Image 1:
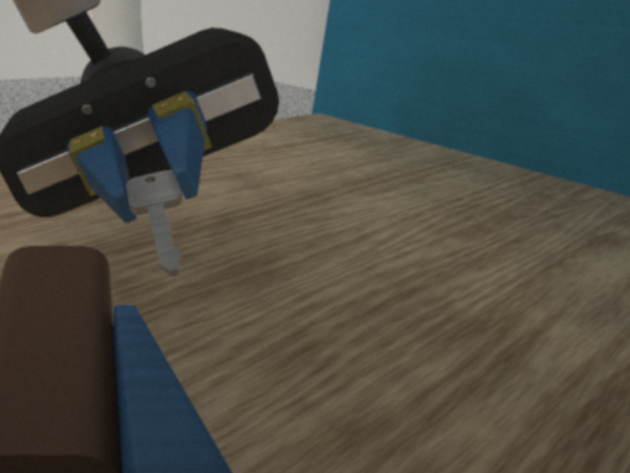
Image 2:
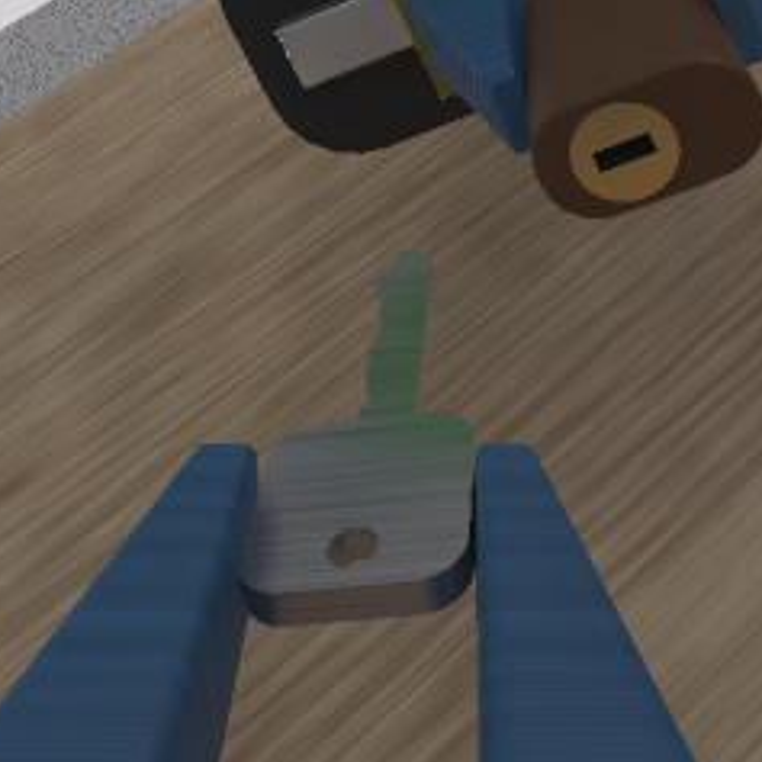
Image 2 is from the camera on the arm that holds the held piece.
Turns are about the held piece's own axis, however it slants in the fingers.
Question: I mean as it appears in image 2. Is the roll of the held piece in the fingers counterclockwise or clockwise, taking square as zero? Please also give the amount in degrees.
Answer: counterclockwise, 8.7 degrees
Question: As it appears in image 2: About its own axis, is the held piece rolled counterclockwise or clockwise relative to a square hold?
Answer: counterclockwise
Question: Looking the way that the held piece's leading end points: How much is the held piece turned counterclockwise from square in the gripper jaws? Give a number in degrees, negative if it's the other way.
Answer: 8.7
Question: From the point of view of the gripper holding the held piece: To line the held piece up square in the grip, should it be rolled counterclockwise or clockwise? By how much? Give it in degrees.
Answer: clockwise, 8.7 degrees
